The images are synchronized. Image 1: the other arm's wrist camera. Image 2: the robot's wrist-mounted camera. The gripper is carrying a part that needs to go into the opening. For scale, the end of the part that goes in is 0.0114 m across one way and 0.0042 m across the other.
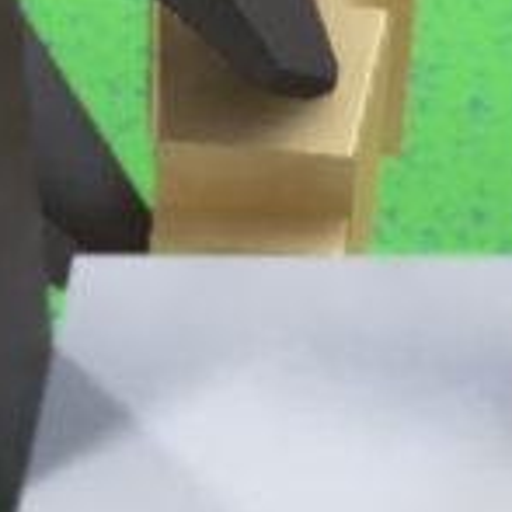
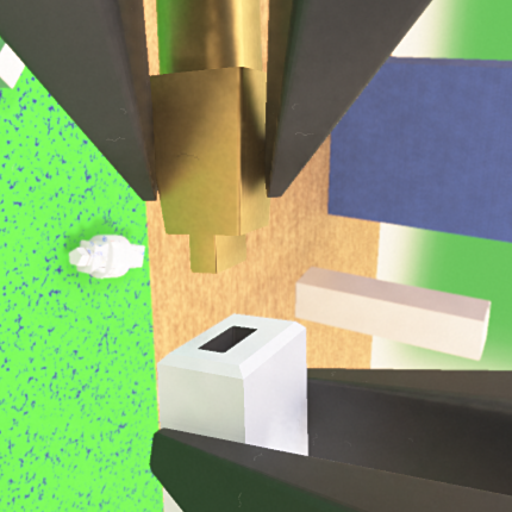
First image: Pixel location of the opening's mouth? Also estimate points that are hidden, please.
(284, 380)
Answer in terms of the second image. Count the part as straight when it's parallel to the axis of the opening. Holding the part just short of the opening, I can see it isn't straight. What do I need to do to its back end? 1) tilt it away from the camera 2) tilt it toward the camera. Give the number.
2
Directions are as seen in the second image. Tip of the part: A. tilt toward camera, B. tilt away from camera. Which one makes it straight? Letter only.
B
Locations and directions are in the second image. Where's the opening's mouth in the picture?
(228, 338)
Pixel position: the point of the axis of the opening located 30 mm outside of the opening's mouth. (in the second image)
(222, 144)
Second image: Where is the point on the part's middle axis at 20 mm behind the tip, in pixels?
(214, 131)
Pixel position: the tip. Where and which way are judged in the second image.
(219, 266)
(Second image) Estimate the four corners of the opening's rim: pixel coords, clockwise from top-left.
(196, 348), (232, 325), (258, 329), (224, 353)
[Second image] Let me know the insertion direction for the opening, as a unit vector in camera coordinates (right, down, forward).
[0.03, 0.99, 0.13]
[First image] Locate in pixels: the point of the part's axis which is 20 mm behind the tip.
(262, 159)
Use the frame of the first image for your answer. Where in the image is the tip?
(245, 281)
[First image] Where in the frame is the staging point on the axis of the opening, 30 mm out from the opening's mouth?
(286, 164)
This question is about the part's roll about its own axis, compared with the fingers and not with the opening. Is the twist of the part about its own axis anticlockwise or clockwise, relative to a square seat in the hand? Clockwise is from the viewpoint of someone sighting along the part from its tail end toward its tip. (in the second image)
Clockwise
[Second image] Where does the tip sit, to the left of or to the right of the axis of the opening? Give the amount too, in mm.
1.0 mm left
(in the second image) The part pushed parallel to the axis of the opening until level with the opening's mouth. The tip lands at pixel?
(222, 343)
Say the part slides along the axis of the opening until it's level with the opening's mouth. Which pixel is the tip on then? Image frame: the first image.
(241, 378)
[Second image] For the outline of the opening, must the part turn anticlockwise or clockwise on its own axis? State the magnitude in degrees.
4° clockwise
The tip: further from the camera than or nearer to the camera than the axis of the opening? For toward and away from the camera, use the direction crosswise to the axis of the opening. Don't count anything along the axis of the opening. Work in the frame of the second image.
Nearer
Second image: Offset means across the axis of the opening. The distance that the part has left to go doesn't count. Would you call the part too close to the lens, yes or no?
Yes
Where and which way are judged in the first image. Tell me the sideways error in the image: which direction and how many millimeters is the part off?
Left, 2.3 mm
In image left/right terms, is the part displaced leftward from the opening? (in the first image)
Yes
